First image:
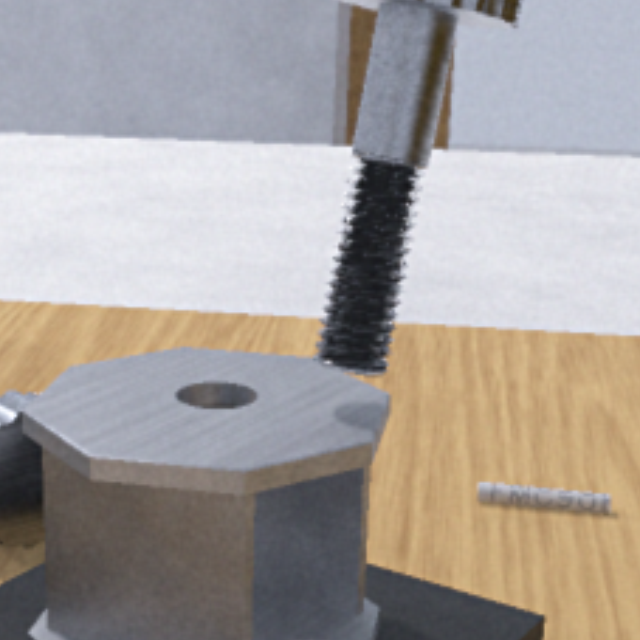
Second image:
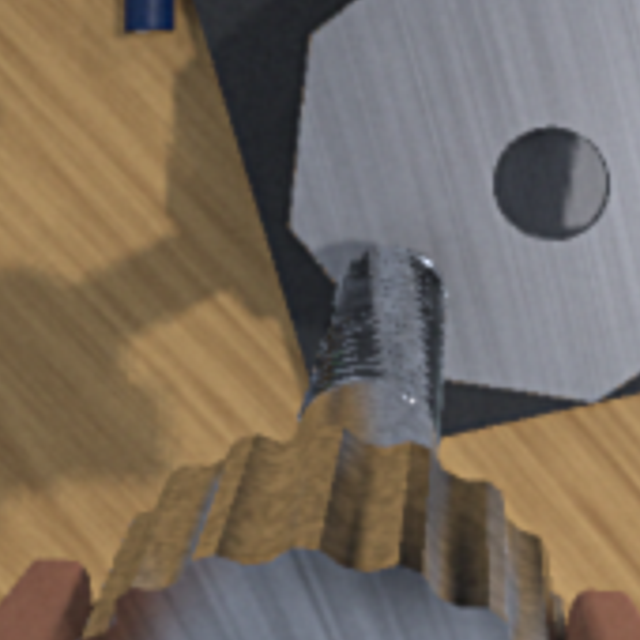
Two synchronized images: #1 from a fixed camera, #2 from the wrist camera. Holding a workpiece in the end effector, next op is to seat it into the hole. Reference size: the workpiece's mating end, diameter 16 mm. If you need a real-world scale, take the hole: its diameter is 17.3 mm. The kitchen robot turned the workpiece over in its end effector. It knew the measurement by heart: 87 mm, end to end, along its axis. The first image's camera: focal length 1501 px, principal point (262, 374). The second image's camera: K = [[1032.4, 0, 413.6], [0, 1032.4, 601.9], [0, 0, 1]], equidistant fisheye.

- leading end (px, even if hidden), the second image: (392, 295)

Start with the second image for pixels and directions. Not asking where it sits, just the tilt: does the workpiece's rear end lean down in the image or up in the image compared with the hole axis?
down
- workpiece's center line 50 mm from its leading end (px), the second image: (359, 484)
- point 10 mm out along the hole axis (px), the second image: (556, 188)
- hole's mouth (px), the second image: (551, 184)
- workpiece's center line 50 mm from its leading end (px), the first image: (397, 121)
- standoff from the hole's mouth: 0.87 cm

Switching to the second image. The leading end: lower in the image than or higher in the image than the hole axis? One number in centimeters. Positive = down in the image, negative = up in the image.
1.59

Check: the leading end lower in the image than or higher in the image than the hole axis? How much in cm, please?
lower, 1.59 cm
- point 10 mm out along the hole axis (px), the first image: (217, 349)
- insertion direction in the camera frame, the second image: [0.06, -0.45, 0.89]
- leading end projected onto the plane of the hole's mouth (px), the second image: (397, 285)
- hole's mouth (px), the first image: (216, 395)
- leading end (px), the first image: (349, 367)
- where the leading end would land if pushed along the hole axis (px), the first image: (347, 408)

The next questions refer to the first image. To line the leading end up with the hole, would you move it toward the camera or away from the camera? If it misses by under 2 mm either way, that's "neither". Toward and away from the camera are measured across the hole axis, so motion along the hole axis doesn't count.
away
